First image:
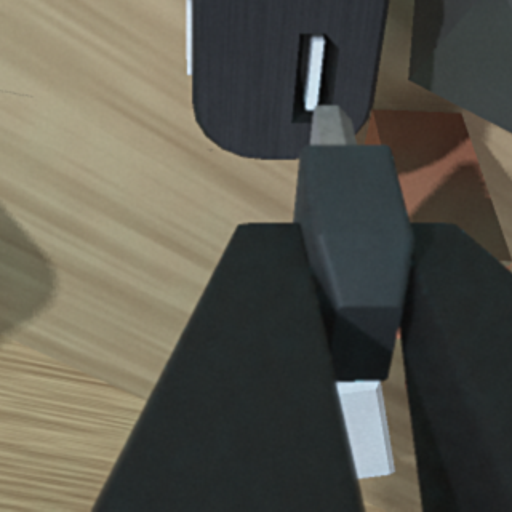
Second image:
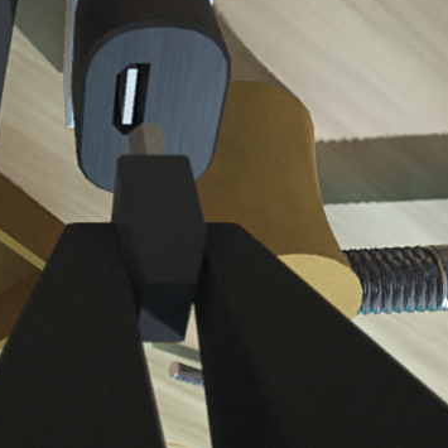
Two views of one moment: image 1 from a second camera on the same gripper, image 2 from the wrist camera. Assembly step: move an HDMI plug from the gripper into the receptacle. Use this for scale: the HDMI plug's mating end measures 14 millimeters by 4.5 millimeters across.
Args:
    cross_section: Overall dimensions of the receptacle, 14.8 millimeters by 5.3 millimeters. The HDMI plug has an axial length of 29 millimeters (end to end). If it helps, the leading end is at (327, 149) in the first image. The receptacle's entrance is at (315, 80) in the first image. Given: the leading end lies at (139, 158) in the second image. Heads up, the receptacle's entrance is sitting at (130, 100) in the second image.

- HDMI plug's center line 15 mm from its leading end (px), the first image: (344, 242)
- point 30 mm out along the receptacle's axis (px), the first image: (345, 251)
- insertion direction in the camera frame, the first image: [-0.02, -0.61, 0.79]
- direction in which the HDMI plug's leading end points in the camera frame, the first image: [-0.03, -0.61, 0.79]
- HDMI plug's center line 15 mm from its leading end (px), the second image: (151, 232)
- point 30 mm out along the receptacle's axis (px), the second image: (153, 235)
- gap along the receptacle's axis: 14 mm
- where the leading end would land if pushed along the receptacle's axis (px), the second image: (130, 102)
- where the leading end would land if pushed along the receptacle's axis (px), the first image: (315, 78)
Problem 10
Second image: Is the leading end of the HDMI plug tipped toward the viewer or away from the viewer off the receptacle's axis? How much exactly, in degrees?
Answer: 0°
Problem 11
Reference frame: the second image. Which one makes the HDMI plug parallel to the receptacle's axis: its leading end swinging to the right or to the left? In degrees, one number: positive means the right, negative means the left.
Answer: 0
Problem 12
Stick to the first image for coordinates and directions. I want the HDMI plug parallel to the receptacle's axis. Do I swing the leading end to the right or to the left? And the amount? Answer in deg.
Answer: 0°
